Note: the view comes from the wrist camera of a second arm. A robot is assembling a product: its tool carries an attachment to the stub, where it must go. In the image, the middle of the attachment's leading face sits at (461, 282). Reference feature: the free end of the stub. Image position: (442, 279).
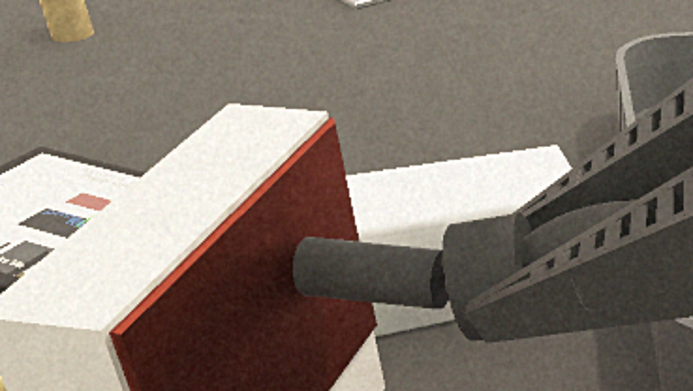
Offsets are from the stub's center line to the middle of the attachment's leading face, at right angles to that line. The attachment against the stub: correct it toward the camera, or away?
away
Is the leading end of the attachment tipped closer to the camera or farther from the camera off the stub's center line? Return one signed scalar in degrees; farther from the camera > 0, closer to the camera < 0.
-5
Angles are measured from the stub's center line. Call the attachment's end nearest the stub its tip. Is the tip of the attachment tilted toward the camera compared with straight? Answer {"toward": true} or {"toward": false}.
{"toward": true}
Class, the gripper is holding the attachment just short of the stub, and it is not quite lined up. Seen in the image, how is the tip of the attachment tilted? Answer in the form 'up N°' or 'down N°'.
down 15°
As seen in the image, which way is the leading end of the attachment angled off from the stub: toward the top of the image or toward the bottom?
bottom
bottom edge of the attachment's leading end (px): (471, 341)
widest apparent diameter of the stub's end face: 60 px
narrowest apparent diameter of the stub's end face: 23 px
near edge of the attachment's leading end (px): (444, 279)
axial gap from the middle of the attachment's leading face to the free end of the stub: 5.7 mm
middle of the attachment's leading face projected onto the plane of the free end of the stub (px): (432, 280)
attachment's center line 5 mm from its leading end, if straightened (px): (486, 285)
